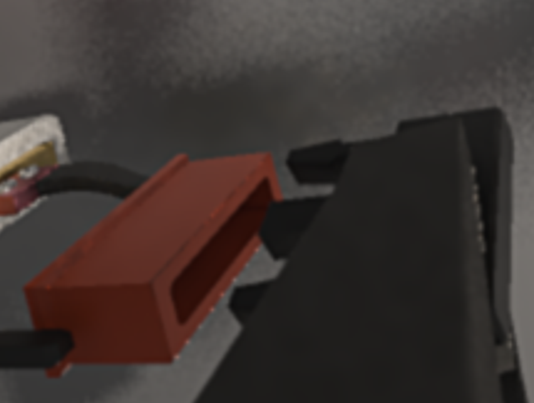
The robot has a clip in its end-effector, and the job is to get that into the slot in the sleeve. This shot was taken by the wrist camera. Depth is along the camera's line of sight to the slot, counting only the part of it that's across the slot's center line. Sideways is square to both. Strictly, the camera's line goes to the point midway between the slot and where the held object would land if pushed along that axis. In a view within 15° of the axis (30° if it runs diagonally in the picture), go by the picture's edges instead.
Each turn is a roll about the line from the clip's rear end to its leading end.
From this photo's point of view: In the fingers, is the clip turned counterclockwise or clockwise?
Counterclockwise
